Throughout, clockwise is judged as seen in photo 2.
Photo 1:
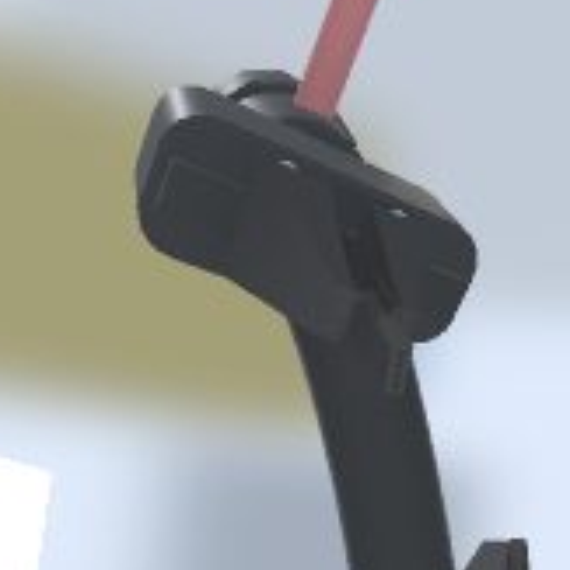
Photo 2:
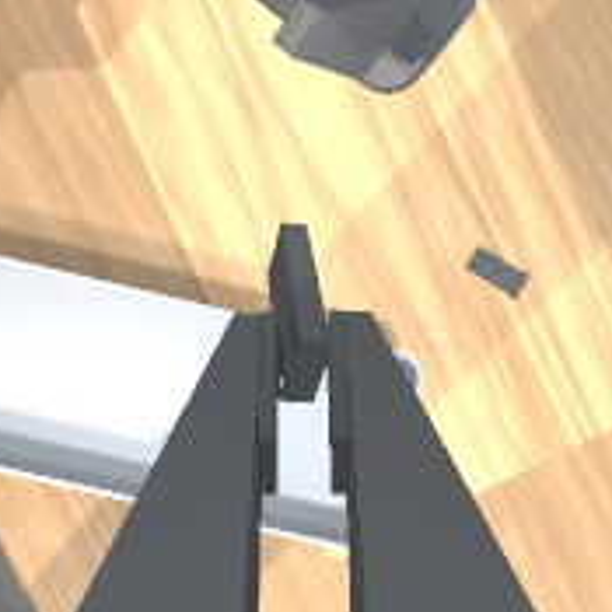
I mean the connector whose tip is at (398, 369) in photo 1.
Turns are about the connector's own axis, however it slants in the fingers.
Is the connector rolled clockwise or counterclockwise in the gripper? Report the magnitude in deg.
Clockwise, 13 deg
